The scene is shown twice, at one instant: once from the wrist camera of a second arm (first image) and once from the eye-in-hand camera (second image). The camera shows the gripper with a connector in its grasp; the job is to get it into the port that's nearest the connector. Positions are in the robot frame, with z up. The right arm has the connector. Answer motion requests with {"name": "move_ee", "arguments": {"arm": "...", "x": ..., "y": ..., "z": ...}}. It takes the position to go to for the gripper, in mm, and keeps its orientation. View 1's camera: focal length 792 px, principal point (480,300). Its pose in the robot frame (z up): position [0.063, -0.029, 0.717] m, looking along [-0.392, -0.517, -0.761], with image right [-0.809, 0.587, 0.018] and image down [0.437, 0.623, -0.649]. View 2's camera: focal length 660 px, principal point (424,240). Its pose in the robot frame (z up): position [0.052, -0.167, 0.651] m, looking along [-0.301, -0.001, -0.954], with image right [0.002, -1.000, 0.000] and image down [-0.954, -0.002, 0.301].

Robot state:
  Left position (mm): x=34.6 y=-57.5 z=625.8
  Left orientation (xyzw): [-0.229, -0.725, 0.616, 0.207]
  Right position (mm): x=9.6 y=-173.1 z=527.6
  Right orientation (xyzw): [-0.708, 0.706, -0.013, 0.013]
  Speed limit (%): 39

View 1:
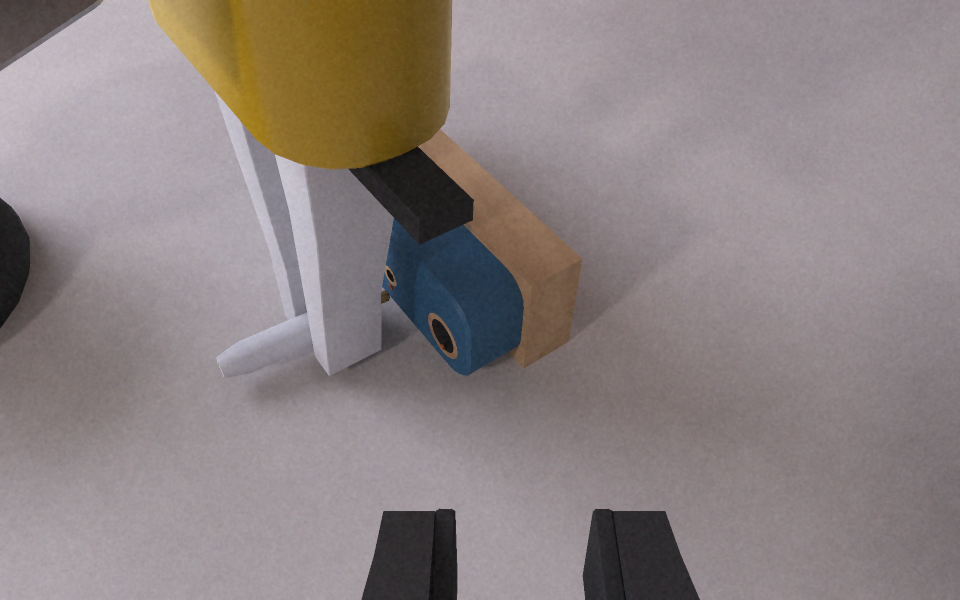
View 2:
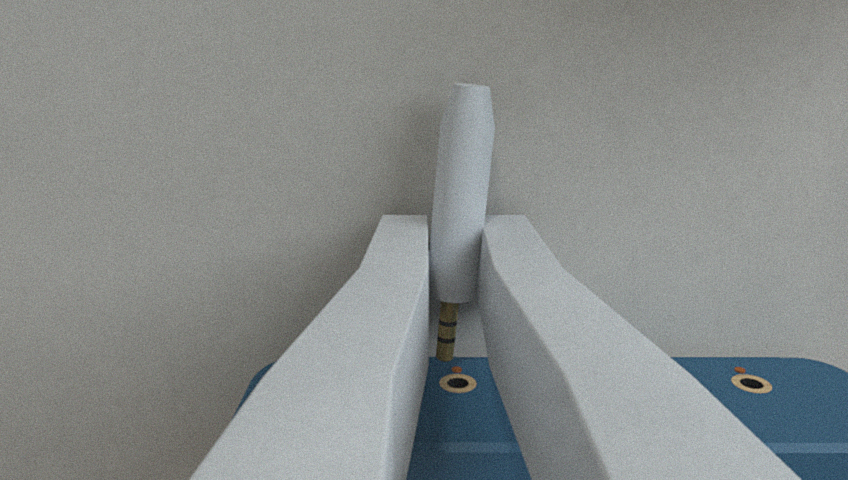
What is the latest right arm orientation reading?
[-0.708, 0.706, -0.013, 0.013]

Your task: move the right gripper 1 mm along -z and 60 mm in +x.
{"name": "move_ee", "arguments": {"arm": "right", "x": 69.6, "y": -173.1, "z": 526.6}}
